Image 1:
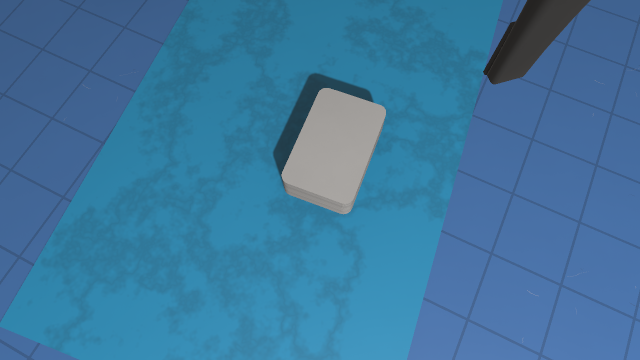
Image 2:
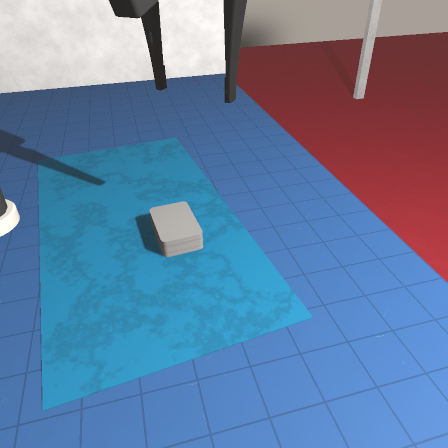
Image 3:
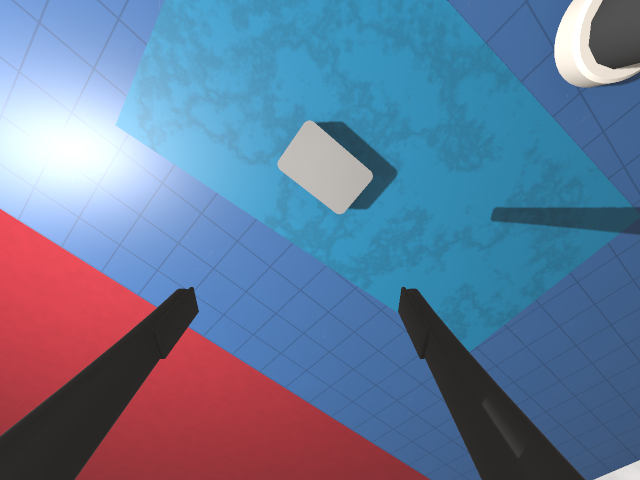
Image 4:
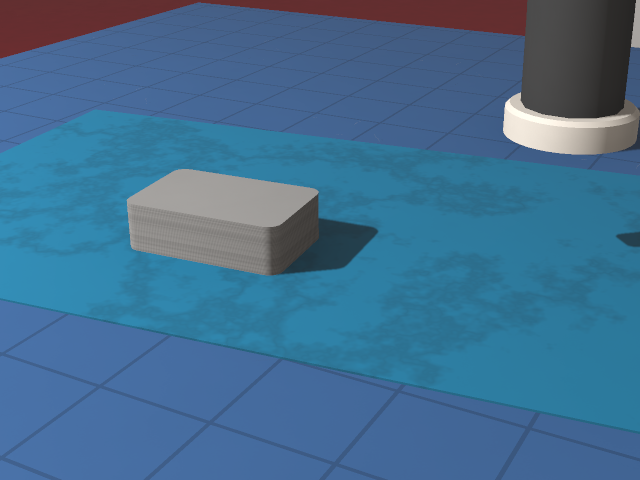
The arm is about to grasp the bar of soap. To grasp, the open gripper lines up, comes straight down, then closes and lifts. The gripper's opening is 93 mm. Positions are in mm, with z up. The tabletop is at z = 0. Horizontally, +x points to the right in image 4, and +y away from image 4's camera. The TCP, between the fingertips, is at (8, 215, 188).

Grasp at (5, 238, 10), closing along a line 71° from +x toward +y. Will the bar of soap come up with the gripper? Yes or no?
No
